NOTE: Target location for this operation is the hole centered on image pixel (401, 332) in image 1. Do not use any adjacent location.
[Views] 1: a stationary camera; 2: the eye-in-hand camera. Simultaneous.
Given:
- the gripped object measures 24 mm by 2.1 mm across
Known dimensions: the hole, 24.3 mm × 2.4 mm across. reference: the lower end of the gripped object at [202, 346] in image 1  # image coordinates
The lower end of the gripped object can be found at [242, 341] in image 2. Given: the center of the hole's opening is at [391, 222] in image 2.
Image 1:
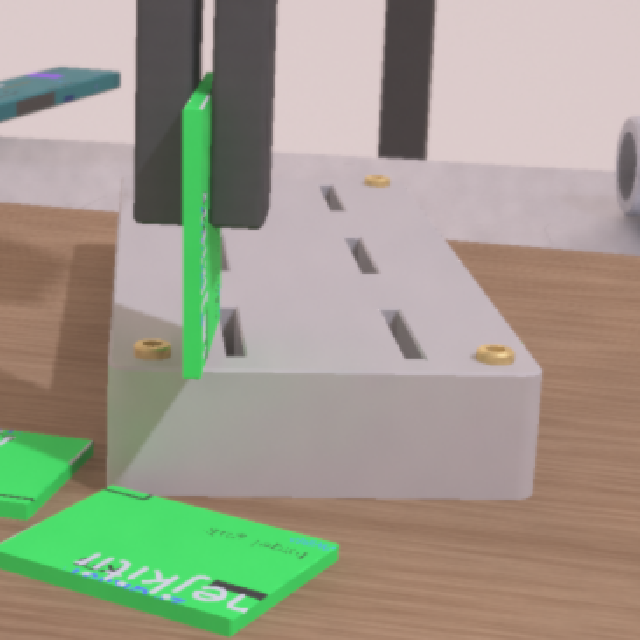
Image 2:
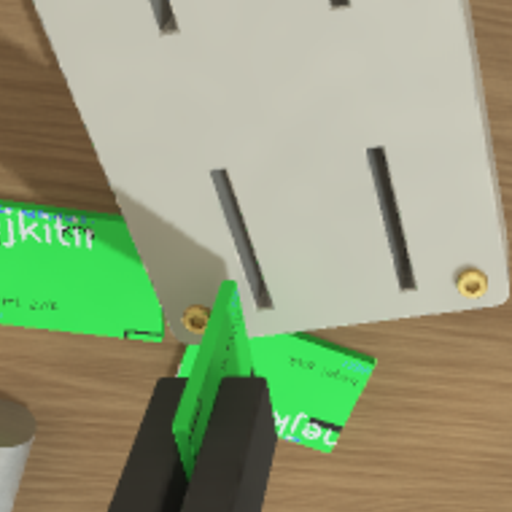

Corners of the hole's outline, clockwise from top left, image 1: [380, 308], [397, 308], [424, 359], [405, 358]
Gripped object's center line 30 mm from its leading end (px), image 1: [203, 105]
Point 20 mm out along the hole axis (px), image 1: [410, 185]
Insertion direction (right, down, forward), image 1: [-0.03, 0.97, 0.26]
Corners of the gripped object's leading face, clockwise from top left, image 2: [222, 280], [236, 280], [260, 397], [247, 398]
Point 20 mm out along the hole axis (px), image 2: [382, 298]
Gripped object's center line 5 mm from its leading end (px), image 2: [236, 362]
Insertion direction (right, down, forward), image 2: [-0.03, -0.61, 0.79]
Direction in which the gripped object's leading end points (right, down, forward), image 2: [-0.01, -0.64, 0.77]
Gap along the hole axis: 2.4 mm
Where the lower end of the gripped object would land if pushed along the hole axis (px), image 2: [244, 332]
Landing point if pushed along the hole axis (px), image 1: [202, 365]

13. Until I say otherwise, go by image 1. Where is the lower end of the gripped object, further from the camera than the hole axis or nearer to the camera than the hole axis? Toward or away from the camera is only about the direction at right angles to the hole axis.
Nearer

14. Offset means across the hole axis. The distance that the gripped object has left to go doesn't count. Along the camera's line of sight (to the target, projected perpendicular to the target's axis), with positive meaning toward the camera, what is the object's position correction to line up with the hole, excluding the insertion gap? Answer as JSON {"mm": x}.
{"mm": -19.0}

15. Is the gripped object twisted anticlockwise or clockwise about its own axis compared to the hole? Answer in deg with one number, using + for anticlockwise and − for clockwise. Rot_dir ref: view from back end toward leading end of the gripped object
-8

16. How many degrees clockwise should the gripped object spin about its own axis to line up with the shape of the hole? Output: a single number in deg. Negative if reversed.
-8

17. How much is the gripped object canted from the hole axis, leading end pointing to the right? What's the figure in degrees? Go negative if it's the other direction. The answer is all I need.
+1

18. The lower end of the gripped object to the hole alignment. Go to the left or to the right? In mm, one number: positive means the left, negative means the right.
-25.4

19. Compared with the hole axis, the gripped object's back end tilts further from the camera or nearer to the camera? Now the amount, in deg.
Nearer, 2 degrees

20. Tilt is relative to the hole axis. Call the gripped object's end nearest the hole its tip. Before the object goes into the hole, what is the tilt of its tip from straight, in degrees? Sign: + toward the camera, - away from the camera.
-2°

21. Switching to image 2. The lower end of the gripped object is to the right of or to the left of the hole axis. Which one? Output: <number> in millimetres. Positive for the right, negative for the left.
-18.1

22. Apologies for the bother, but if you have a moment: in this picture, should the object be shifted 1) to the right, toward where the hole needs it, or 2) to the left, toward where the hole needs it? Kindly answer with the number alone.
1
